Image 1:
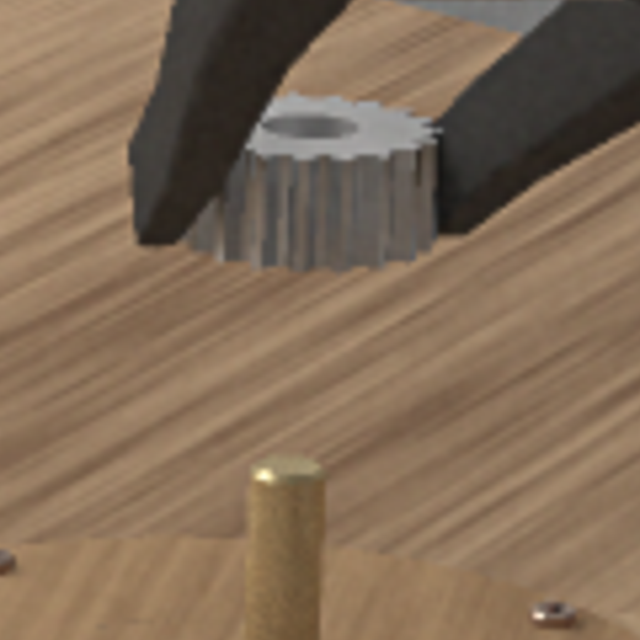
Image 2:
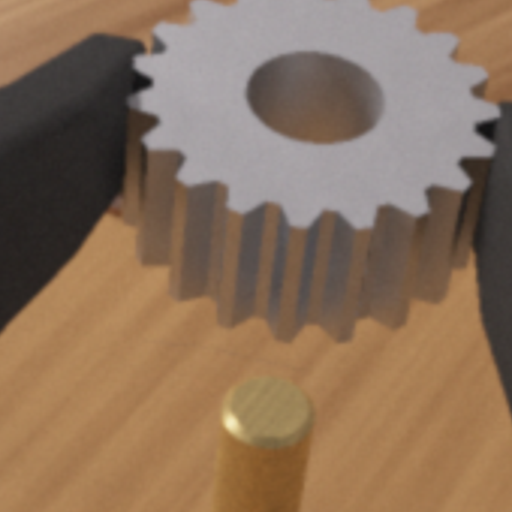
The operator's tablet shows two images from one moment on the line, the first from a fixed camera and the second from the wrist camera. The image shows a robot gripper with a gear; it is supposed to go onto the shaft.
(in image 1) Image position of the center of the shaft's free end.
[288, 465]

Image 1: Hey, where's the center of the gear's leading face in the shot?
[305, 237]

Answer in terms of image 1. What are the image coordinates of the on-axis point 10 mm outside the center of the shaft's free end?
[291, 388]

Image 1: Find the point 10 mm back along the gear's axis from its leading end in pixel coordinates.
[308, 157]

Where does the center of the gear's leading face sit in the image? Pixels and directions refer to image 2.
[299, 211]

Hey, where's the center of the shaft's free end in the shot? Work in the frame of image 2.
[269, 406]

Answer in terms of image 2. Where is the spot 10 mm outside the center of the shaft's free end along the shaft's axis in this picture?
[278, 341]

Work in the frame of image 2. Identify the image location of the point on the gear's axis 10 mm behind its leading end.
[311, 129]

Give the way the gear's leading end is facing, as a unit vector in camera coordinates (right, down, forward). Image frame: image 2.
[-0.14, 0.71, 0.69]

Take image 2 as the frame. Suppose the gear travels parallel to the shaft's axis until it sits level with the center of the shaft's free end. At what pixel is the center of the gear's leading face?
[270, 421]

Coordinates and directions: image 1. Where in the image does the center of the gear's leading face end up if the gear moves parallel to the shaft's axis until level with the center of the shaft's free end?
[295, 470]

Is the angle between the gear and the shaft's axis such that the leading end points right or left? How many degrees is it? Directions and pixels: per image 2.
0°

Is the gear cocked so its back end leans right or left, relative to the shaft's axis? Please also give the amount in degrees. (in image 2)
0°

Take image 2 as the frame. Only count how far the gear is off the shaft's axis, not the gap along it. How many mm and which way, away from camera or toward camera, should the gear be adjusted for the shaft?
2 mm away from the camera.

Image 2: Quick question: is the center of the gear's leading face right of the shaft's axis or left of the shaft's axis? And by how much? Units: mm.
0 mm

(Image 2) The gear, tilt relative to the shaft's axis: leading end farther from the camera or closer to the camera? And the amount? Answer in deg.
0°

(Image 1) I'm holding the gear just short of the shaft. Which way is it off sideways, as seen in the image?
Right.

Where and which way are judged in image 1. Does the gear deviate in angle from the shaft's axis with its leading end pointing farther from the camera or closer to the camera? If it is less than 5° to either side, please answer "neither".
neither

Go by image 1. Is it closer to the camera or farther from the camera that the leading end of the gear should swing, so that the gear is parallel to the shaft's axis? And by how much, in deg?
0°
